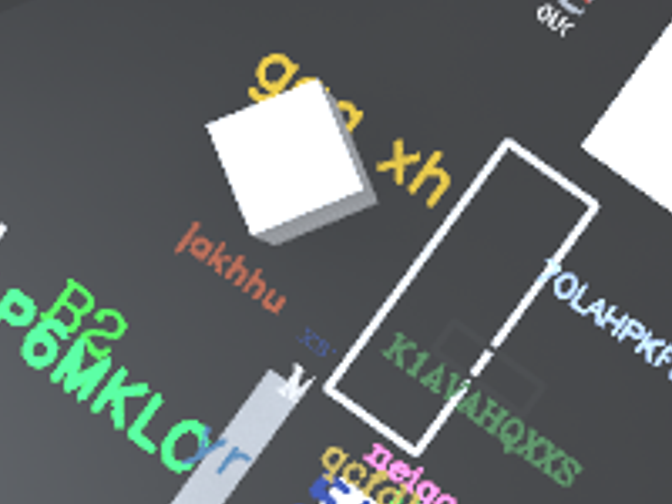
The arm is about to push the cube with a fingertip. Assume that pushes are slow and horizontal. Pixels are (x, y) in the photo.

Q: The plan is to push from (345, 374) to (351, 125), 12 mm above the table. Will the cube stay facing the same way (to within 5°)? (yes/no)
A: no
